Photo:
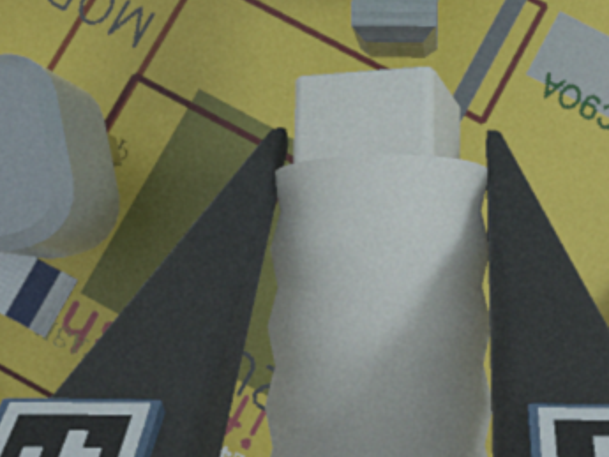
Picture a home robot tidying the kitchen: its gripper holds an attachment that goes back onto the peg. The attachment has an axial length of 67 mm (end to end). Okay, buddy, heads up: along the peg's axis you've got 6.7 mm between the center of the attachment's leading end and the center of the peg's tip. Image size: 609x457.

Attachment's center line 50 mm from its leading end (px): [378, 411]

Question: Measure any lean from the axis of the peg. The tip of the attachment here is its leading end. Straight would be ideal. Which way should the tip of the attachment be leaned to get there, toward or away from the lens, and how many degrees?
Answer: Toward the lens, 5°
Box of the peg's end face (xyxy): [365, 41, 425, 57]
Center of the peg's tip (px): [395, 50]
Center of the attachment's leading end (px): [381, 92]
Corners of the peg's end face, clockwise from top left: [365, 41], [422, 42], [425, 57], [370, 57]

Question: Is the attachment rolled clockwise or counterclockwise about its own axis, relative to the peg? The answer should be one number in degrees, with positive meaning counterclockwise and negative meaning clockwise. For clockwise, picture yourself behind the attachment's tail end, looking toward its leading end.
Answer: 12

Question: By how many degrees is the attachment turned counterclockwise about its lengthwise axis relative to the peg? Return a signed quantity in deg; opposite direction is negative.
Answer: 12
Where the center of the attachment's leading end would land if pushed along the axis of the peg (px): [382, 52]

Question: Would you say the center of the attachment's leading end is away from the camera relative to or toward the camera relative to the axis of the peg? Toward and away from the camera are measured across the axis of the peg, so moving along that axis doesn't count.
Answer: Away

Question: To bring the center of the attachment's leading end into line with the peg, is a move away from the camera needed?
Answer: No

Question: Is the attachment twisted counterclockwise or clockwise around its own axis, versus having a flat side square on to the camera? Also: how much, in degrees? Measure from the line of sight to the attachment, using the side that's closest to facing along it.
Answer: Counterclockwise, 17°
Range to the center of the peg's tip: 14.8 cm
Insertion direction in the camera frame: [0.01, -0.99, 0.13]

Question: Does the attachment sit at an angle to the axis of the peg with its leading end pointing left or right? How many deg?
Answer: Left, 1°

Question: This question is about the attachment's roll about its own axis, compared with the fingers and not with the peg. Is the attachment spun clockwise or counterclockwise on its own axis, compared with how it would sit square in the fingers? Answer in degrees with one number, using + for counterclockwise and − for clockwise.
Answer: 12
